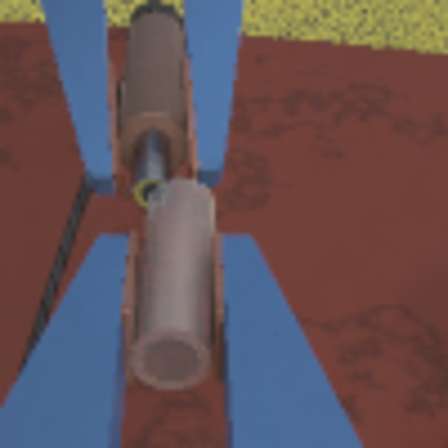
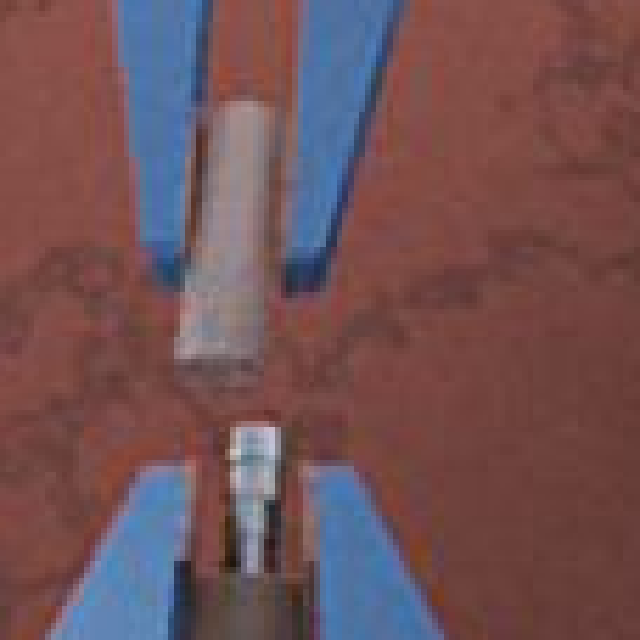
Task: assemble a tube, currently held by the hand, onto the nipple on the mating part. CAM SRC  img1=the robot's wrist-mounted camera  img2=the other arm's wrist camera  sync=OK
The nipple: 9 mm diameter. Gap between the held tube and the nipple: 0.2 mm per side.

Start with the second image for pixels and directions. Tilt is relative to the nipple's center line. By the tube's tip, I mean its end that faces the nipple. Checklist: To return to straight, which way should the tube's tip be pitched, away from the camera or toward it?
The tip should be pitched 5° away from the camera.
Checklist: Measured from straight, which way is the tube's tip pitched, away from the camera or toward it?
The tip is pitched 5° toward the camera.
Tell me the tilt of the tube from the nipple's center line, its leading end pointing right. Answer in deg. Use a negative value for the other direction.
-4
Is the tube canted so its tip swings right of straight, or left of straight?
Left
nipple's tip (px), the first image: (151, 193)
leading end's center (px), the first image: (181, 205)
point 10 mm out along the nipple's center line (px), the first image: (151, 217)
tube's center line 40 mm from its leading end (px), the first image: (171, 338)
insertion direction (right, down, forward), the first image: [-0.01, -0.53, 0.85]
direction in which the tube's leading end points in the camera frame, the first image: [0.04, -0.60, 0.80]
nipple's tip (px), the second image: (256, 431)
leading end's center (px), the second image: (217, 375)
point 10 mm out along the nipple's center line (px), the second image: (259, 367)
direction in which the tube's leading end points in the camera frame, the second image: [-0.10, 0.94, -0.32]
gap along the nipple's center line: 8.1 mm
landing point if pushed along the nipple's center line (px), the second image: (215, 427)
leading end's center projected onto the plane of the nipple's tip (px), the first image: (180, 186)
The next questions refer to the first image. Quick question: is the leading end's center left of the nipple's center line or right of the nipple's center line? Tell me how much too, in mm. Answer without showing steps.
right, 6.0 mm
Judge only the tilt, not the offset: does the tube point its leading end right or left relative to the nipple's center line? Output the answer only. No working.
right
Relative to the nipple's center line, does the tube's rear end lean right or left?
left
